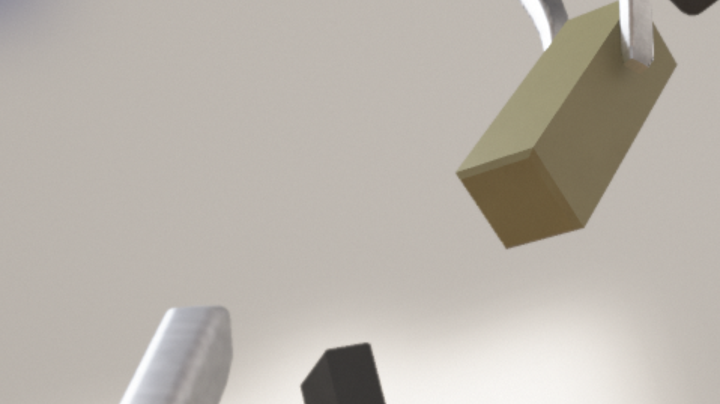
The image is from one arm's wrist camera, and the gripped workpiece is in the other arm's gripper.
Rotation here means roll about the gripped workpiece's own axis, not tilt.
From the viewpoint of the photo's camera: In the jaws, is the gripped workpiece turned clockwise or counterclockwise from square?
clockwise
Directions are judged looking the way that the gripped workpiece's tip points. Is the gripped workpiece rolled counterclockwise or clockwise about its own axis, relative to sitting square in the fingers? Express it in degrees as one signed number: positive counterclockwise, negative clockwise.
16
